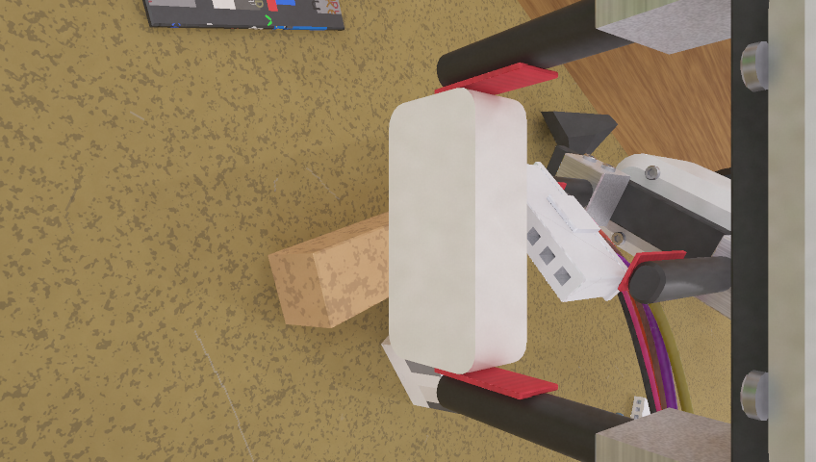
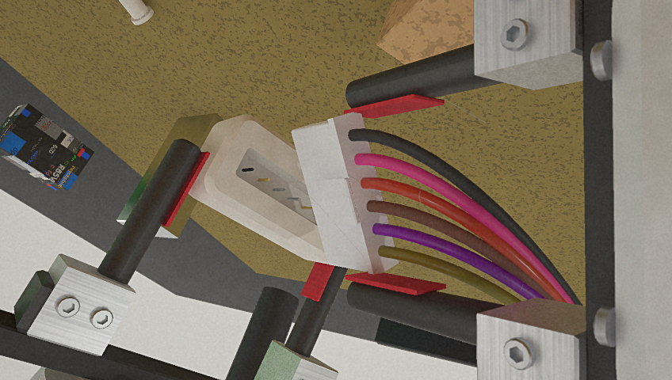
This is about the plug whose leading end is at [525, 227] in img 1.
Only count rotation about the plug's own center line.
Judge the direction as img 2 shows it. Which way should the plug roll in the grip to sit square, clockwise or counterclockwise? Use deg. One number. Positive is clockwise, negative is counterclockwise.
+18.4
